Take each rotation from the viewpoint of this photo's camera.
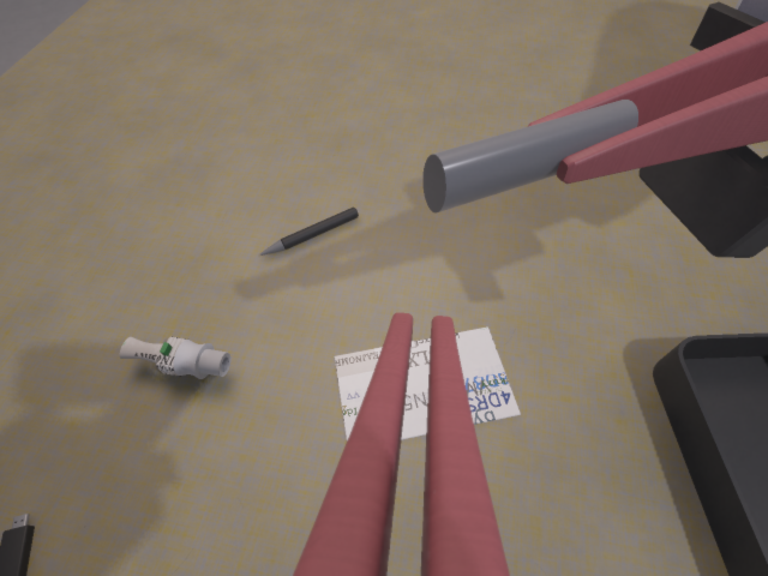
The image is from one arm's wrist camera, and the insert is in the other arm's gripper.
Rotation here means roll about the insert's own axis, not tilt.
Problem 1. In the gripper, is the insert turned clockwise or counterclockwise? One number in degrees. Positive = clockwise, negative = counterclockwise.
15
